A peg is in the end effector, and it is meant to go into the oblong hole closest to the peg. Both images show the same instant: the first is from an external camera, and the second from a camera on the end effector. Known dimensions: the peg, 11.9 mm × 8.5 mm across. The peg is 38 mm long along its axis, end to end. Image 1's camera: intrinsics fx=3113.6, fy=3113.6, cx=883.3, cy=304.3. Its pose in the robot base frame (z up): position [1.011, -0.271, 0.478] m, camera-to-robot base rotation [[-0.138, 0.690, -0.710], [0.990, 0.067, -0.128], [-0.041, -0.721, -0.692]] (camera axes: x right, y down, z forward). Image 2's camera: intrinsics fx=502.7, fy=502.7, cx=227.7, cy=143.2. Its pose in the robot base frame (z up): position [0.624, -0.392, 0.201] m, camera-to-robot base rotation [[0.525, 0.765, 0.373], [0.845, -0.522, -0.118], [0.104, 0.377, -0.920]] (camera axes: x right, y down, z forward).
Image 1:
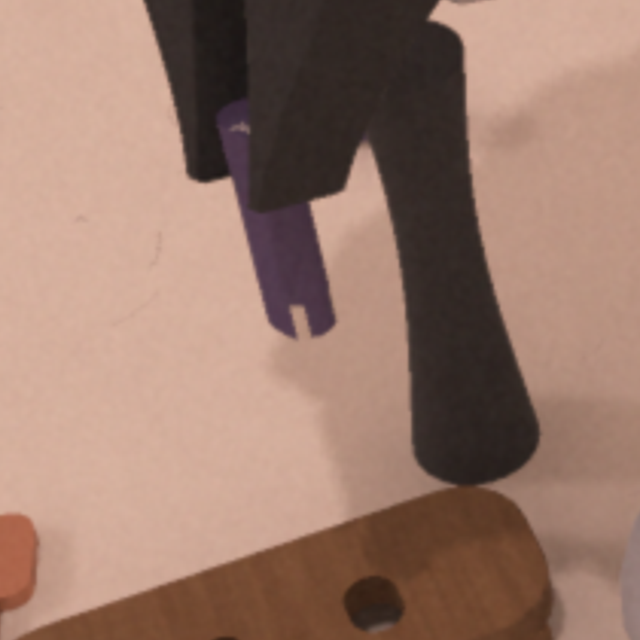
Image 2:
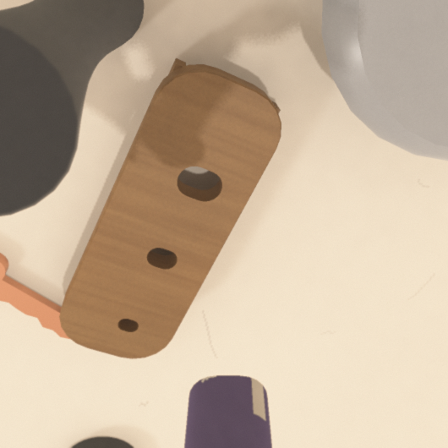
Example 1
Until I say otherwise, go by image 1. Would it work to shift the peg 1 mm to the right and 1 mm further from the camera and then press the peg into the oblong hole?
No. Tilt the peg's tail end 7.0 degrees nearer to the camera, pivoting on its tip. Twist it 25.8 degrees clockwise, as seen from its tail end. Then make that move, and slide it straight in.
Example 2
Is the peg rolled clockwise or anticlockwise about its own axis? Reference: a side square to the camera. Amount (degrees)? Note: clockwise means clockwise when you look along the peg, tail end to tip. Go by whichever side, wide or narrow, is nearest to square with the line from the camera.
33.0 degrees anticlockwise
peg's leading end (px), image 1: [302, 319]
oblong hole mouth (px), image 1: [373, 603]
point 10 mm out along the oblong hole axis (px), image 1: [364, 565]
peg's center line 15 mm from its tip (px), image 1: [283, 241]
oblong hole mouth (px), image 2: [199, 184]
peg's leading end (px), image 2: [228, 398]
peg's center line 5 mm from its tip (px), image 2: [228, 426]
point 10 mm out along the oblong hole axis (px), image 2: [201, 201]
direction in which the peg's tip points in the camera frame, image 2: [0.00, -0.32, 0.95]
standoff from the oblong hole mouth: 69 mm
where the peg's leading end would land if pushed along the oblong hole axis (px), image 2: [202, 188]
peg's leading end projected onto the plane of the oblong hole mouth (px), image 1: [371, 609]
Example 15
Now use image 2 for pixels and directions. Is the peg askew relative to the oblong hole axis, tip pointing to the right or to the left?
right
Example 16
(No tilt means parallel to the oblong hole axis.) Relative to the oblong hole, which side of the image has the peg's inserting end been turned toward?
Right
